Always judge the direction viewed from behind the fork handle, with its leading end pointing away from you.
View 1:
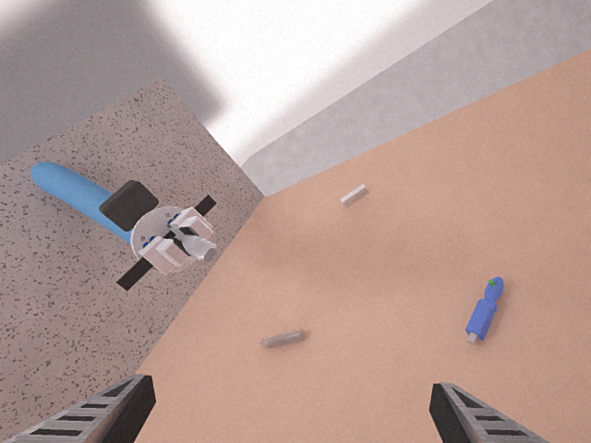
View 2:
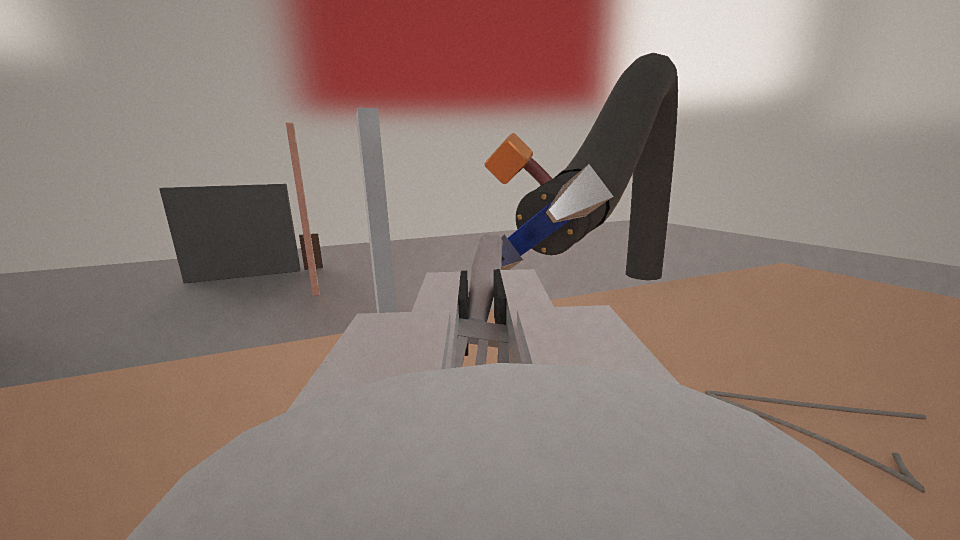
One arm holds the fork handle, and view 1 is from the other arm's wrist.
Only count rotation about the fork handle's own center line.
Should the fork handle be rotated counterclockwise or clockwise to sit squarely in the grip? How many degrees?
9 deg counterclockwise
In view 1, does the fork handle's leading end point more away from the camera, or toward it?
toward
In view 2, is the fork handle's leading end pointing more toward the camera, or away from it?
away
